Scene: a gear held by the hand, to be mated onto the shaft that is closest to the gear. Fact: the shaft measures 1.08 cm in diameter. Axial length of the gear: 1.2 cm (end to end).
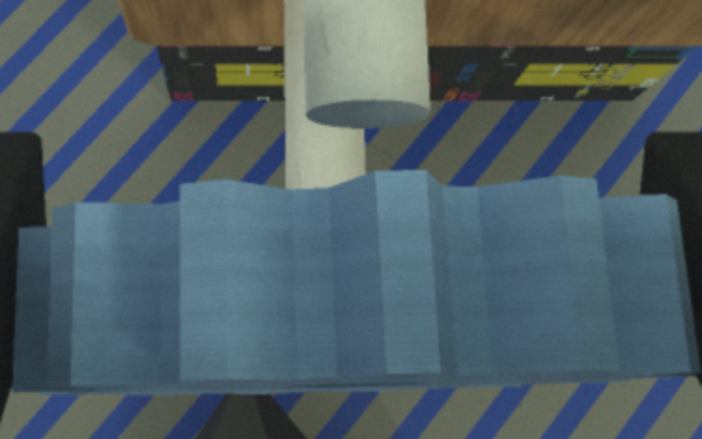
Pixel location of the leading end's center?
(344, 231)
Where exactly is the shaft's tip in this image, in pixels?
(367, 114)
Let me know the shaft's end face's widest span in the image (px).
125 px
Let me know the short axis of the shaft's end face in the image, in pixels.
29 px
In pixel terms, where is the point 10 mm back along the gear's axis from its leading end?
(350, 356)
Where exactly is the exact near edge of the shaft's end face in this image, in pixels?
(367, 99)
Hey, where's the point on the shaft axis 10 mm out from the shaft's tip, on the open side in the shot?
(371, 230)
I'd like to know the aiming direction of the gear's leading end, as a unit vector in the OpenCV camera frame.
[-0.02, -0.94, 0.34]
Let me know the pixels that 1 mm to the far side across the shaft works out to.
2.7
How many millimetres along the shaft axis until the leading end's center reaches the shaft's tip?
10.1 mm
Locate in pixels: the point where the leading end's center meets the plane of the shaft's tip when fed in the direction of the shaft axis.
(341, 114)
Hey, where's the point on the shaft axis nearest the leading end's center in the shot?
(371, 232)
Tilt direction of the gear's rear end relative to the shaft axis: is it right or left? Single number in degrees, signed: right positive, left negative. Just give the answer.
1
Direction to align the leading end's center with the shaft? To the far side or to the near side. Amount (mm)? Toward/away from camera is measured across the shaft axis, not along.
Far side, 0.3 mm
